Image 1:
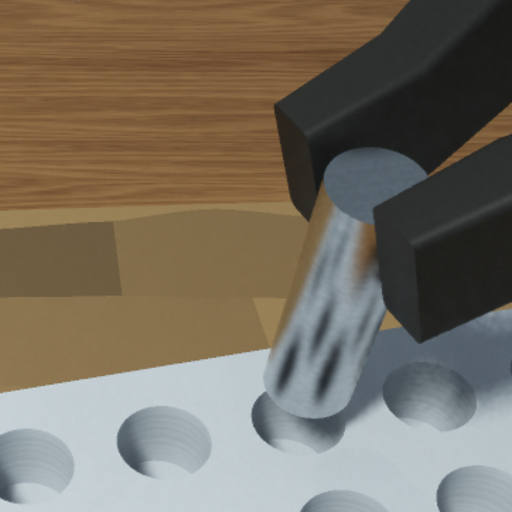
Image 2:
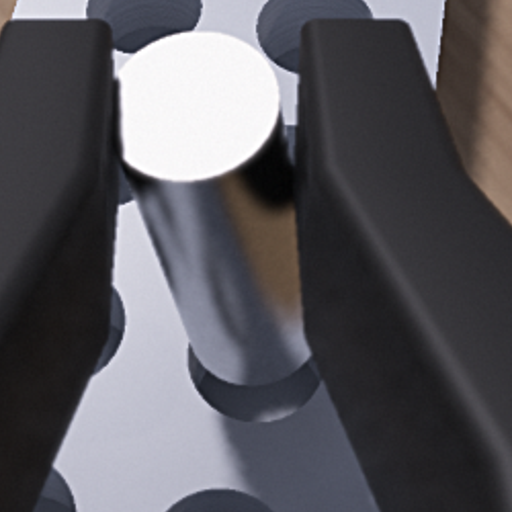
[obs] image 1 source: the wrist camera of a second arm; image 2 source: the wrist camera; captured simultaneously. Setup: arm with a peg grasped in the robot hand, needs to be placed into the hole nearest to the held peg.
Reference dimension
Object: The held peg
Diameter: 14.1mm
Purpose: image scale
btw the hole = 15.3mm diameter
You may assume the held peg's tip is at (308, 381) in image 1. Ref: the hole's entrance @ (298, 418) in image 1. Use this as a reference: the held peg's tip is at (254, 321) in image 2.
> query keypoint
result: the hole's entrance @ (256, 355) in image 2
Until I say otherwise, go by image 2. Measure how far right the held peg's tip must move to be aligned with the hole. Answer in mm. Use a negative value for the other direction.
0
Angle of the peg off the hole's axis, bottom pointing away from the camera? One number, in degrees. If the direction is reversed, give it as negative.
0
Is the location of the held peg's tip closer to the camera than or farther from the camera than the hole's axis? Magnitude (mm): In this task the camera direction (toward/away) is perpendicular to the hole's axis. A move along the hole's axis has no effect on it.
0 mm
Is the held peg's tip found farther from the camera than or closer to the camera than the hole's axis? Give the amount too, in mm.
0 mm
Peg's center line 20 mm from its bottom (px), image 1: (338, 297)
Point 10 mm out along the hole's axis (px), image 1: (308, 377)
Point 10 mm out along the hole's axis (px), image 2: (253, 316)
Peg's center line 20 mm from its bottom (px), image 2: (228, 230)
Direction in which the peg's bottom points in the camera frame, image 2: [0.15, 0.58, 0.80]
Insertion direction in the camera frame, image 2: [0.06, 0.59, 0.81]
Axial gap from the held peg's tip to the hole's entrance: 9 mm
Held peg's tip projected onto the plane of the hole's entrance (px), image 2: (256, 355)
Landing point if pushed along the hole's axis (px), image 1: (298, 418)
